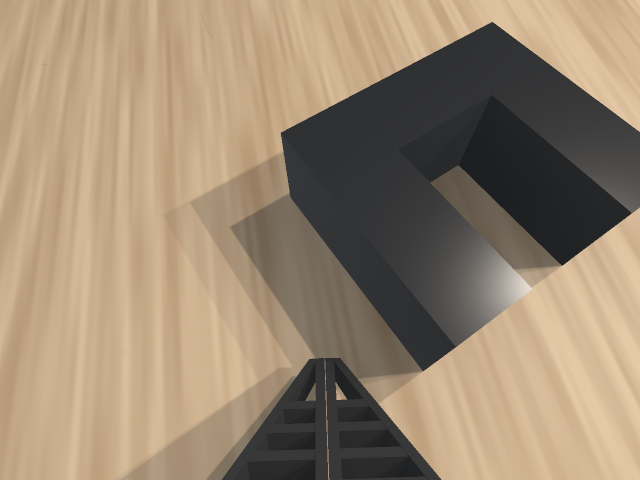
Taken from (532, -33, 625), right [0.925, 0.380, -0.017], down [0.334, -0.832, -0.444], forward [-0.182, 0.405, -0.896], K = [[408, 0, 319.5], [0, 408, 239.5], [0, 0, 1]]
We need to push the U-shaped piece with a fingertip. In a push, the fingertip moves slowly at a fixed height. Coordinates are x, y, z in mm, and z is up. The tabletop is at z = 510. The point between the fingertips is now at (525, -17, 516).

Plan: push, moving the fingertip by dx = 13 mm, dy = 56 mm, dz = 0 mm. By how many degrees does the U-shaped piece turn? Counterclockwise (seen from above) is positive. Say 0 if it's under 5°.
0
